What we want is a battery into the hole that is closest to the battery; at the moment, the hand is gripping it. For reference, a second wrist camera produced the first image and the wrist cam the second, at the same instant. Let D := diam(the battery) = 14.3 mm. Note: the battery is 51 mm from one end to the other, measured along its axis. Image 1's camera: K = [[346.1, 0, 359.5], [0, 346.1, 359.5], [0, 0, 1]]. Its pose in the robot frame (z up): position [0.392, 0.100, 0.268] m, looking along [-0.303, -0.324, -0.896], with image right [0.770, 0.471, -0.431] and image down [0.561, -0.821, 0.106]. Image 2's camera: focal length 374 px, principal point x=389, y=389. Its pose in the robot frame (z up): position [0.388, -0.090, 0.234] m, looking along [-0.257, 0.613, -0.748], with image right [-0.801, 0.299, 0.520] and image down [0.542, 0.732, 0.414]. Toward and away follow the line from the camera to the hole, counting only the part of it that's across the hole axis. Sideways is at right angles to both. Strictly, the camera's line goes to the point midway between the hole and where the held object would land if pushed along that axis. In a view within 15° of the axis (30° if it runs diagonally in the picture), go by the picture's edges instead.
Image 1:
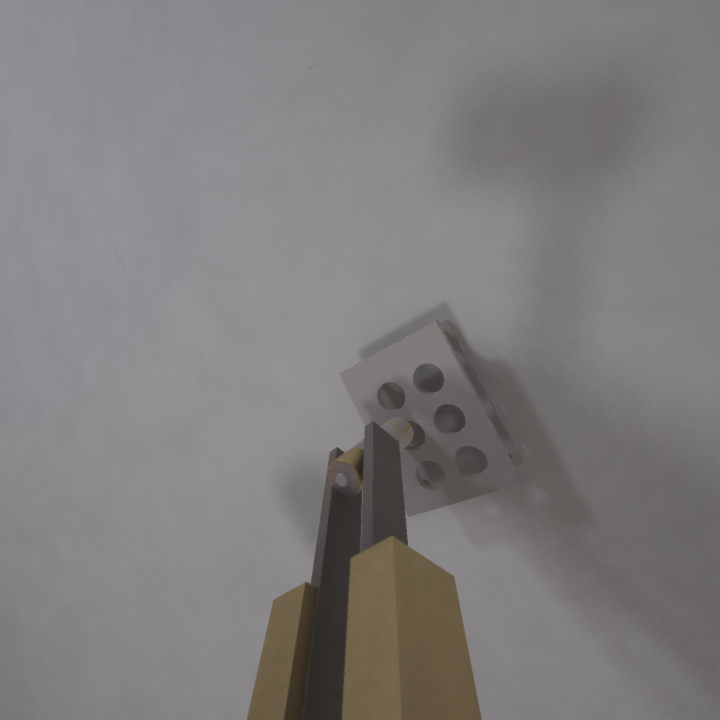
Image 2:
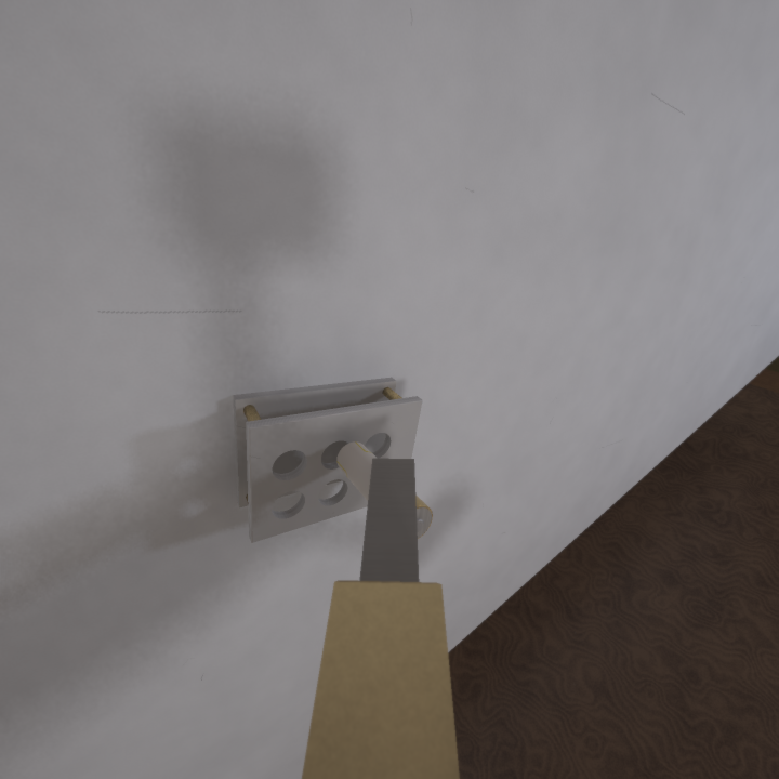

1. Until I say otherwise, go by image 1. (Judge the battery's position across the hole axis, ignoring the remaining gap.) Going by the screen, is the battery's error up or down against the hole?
The error is up on the screen.
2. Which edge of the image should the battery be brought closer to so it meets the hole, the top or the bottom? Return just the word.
bottom
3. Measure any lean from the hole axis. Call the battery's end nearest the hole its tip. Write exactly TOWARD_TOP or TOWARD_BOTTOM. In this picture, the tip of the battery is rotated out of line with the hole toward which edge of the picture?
TOWARD_TOP
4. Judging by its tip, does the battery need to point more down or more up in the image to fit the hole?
down
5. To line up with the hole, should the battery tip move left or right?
Right
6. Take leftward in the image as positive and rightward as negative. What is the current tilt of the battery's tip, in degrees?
-5°
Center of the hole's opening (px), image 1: x=410, y=435
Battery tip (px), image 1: x=399, y=431
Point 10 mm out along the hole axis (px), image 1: x=403, y=442
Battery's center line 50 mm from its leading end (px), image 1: x=343, y=479
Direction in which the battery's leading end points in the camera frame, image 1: [0.51, -0.17, 0.85]
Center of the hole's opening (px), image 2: x=336, y=455
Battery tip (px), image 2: x=351, y=456
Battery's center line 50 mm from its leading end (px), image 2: x=416, y=524
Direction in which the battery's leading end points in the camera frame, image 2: [-0.51, -0.31, 0.80]
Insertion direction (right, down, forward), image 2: [-0.52, -0.41, 0.75]
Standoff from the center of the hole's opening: 5 mm
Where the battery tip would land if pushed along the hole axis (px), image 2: x=346, y=450
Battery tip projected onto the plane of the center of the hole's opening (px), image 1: x=403, y=428
